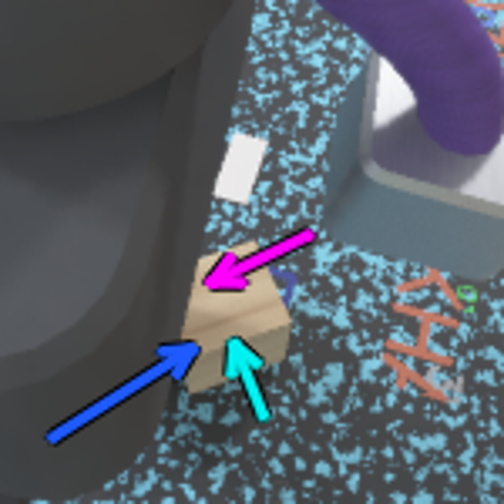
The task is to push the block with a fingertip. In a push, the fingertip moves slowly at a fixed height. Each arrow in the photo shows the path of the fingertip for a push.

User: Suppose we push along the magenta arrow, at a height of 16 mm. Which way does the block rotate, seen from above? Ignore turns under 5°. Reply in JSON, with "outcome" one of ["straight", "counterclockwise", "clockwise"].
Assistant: {"outcome": "counterclockwise"}
